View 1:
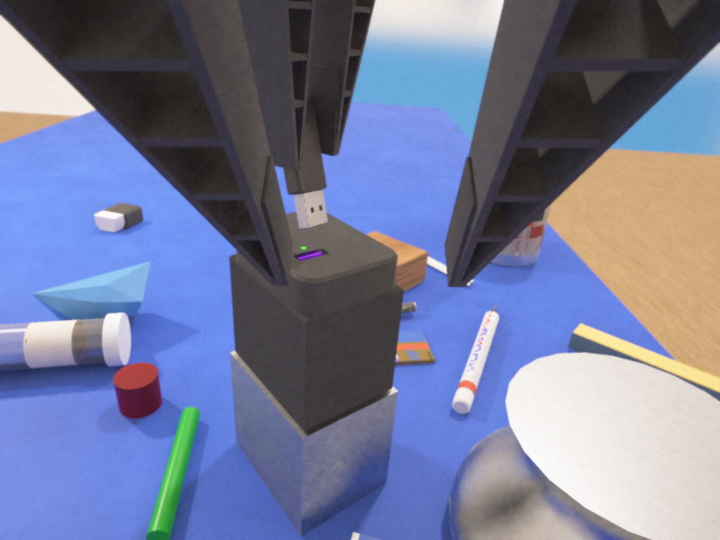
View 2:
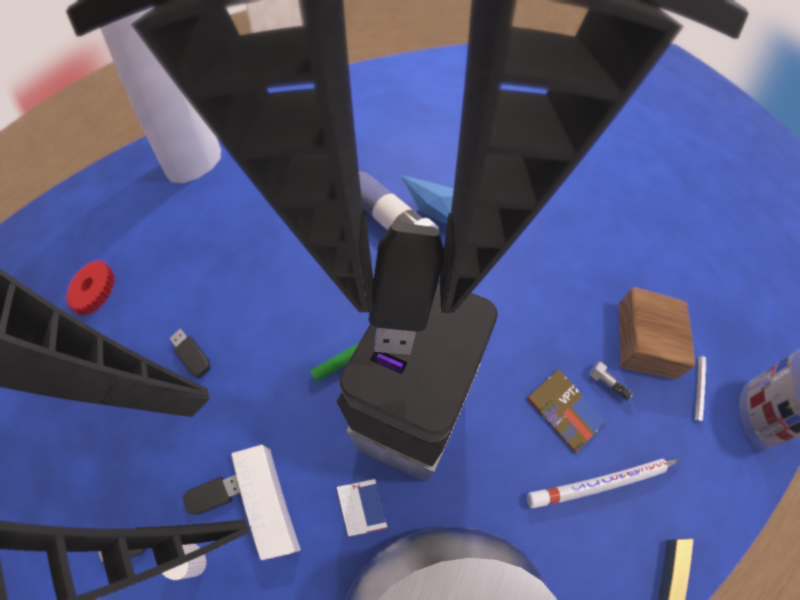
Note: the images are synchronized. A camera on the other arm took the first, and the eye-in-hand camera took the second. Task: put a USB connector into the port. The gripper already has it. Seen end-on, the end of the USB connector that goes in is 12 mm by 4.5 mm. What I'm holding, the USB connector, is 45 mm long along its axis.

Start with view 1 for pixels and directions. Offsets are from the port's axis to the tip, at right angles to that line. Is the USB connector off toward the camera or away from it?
away

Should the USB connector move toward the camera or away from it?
toward

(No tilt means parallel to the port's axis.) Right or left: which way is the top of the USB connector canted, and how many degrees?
Left, 11 degrees

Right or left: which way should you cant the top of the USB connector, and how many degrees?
Right, 11 degrees

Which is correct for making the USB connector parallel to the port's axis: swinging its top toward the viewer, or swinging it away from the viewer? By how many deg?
17° toward

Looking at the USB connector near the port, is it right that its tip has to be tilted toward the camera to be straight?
No

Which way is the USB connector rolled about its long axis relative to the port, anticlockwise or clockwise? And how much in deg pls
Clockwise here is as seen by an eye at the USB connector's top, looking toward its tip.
24° anticlockwise

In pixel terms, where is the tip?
[314, 225]

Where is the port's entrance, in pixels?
[311, 254]

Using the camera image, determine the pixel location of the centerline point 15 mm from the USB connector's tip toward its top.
[306, 182]

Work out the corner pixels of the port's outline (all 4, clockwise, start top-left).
[292, 255], [322, 248], [330, 253], [300, 261]

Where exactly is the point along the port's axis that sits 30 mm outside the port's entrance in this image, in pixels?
[313, 172]

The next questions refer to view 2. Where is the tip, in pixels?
[392, 348]

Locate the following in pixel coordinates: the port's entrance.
[388, 361]

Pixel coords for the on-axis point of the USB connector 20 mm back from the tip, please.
[401, 302]

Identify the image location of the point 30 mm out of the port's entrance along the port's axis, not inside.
[386, 320]

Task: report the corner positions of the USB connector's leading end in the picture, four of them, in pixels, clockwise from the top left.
[374, 342], [410, 345], [410, 355], [373, 352]

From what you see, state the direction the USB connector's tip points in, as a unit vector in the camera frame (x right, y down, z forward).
[-0.15, 0.76, 0.63]

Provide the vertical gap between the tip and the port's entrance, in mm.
10.6

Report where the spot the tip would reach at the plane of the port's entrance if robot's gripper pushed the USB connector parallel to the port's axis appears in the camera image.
[392, 361]

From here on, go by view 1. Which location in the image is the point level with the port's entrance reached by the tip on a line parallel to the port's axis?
[313, 252]

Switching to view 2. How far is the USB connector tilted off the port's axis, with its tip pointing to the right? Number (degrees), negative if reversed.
-9
